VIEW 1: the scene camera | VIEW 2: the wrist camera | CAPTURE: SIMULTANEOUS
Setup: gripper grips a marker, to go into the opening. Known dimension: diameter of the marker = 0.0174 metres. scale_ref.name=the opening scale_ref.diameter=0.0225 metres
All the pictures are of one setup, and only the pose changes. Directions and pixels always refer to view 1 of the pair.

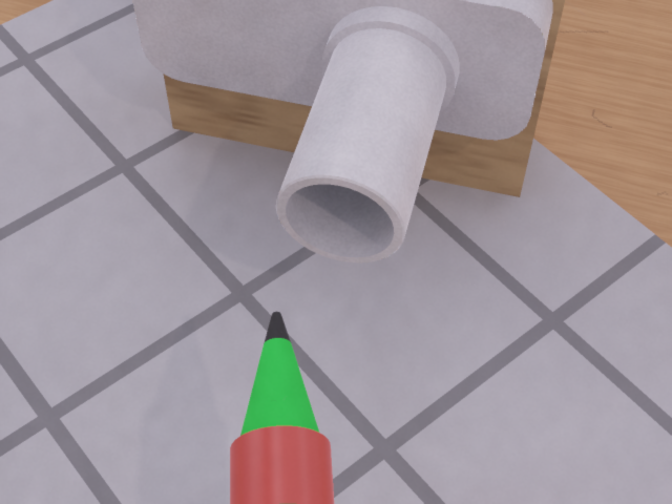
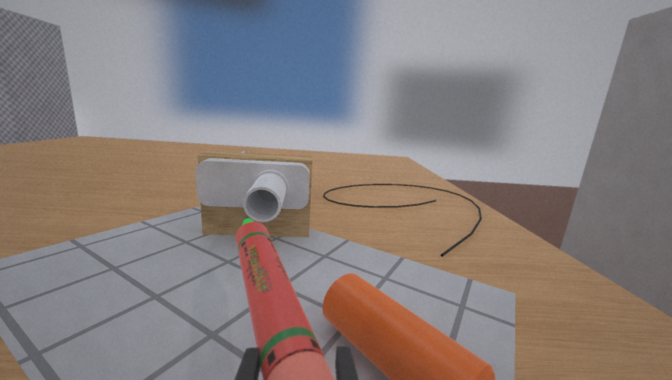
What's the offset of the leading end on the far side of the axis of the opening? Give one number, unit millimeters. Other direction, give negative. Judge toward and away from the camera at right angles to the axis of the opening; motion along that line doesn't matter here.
+2.4

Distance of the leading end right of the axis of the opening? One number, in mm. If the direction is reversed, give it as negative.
-5.8
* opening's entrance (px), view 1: (339, 222)

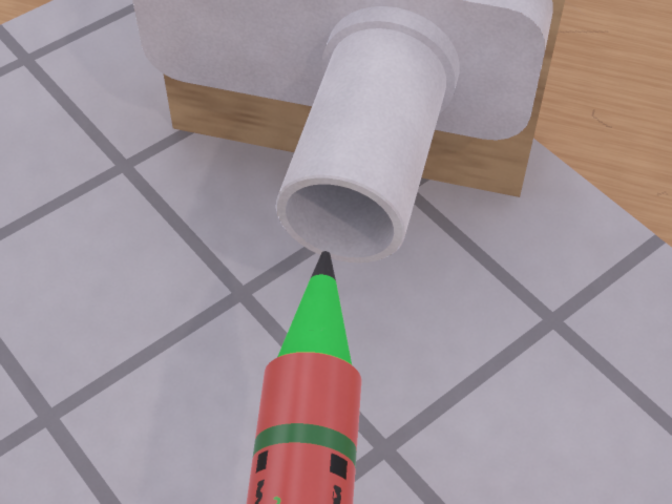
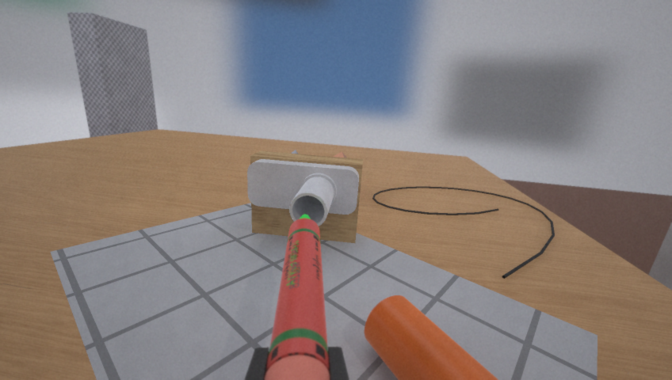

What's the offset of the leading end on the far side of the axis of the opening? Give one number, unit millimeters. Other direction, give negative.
-1.4

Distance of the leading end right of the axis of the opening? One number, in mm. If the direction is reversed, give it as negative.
-0.6

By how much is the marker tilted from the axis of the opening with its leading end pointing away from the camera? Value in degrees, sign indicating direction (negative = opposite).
+2
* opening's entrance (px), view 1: (339, 222)

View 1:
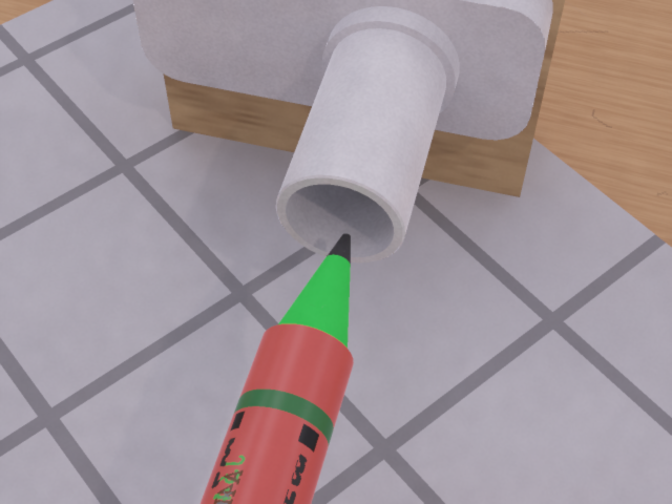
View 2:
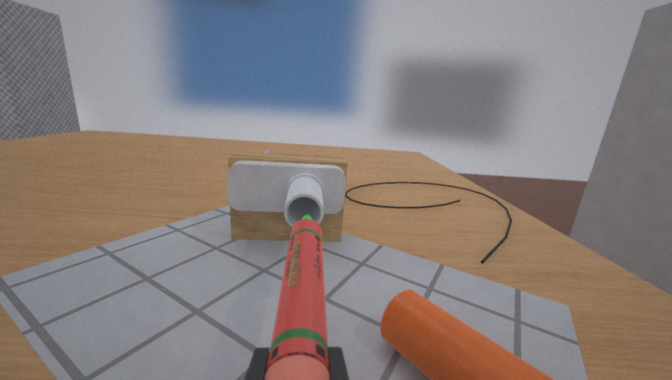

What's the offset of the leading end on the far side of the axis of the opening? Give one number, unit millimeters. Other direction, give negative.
-0.4

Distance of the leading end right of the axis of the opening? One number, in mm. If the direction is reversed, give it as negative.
+2.3

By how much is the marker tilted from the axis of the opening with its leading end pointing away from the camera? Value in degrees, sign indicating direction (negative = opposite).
0
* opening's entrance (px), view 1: (339, 222)
